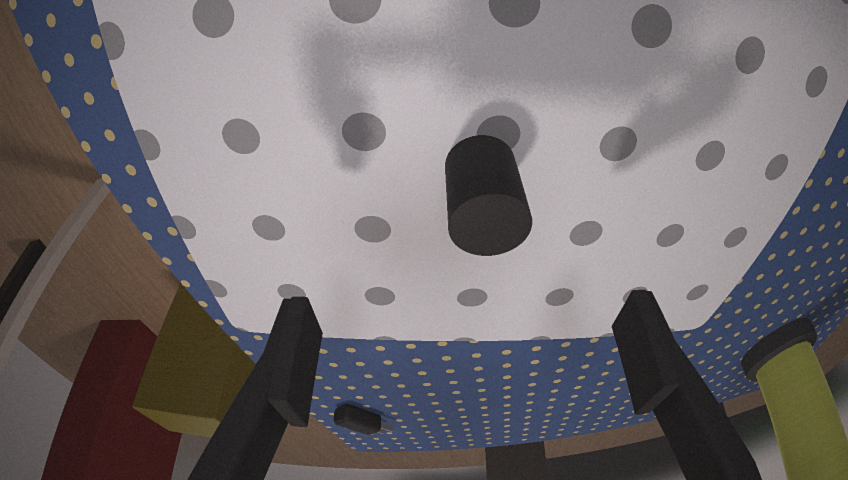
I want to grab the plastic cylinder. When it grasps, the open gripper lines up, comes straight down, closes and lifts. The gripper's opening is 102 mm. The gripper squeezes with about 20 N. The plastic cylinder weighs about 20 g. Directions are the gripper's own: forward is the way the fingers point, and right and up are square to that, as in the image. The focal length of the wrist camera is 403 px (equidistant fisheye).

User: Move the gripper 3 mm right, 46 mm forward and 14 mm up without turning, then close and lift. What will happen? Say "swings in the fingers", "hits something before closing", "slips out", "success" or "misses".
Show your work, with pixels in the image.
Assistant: Open fingertips: (340, 192) and (602, 191)
Their height above the table: 15 mm
Way in: clear.
The fingers overlap it by 21 mm from their tips.
Width at the pads: 27 mm
Once gripped, the pads press on it head-on.
Weight: about 20 g
Center of mass: (485, 193), 1 mm horizontally from the middle of where it's gripped
The pads can hold that.
Answer: success

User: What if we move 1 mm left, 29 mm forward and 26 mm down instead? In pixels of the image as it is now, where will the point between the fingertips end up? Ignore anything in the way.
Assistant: (463, 293)

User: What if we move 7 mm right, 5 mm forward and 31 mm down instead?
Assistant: (484, 349)

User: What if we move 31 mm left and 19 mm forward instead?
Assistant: (381, 271)

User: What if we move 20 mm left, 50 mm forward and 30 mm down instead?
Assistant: (418, 261)

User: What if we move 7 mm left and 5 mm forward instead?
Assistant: (451, 302)
